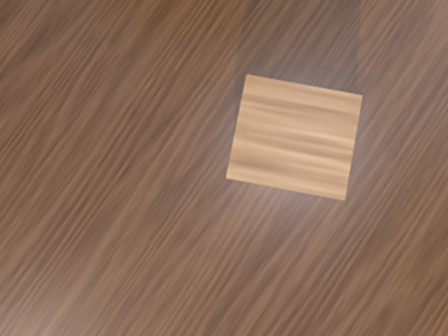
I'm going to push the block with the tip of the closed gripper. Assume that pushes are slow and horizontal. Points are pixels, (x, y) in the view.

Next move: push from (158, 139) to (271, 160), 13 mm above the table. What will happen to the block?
It slides, and turns counterclockwise by about 25° (seen from above).
